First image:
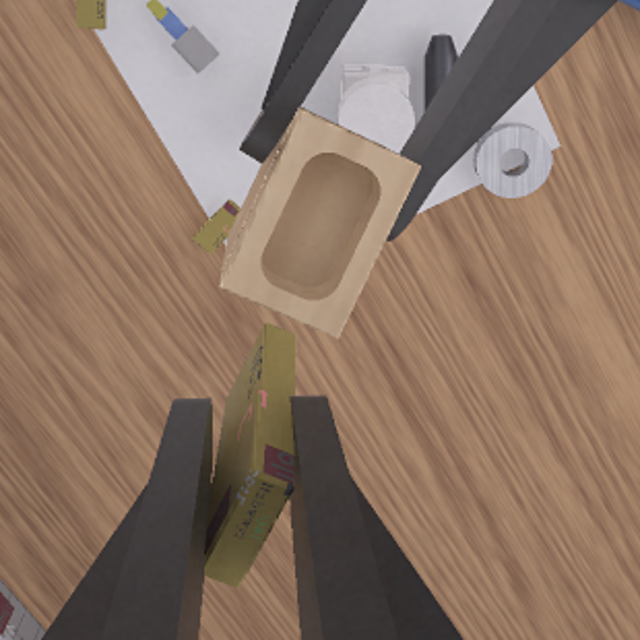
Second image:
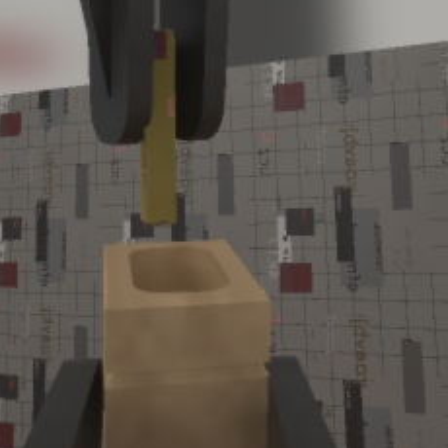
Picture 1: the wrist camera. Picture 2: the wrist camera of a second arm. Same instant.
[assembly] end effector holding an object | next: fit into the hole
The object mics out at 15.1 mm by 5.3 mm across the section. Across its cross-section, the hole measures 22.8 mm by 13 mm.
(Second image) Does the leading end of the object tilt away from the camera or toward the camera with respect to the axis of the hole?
Toward
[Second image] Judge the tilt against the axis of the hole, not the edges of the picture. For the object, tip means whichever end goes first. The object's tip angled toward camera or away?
toward
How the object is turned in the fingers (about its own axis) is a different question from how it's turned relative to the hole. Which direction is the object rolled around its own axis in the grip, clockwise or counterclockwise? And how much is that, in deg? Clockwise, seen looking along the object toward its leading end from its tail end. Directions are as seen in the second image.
24.2 degrees clockwise
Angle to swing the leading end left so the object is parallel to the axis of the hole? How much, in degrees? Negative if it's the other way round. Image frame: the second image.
+1.2
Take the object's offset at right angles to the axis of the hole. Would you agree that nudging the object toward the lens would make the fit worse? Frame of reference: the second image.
No
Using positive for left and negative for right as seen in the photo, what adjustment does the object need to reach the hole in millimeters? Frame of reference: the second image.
-2.9 mm
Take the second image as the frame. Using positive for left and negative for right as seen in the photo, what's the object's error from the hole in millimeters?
+2.9 mm
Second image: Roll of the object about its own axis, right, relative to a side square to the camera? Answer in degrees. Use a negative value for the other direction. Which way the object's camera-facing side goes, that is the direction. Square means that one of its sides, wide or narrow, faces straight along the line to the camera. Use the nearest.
+4.9
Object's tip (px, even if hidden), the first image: (260, 366)
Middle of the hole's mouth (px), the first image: (320, 227)
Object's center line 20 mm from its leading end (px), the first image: (252, 452)
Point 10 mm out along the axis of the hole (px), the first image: (327, 242)
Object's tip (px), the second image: (157, 222)
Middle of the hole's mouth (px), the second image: (176, 267)
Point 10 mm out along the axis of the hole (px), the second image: (176, 198)
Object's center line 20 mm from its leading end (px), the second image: (156, 111)
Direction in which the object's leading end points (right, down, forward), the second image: [0.03, 1.00, -0.10]
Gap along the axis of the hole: 1.3 mm
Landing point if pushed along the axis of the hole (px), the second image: (157, 230)
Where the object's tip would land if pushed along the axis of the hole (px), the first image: (260, 363)
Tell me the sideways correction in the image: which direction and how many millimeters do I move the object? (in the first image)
Right, 12.9 mm
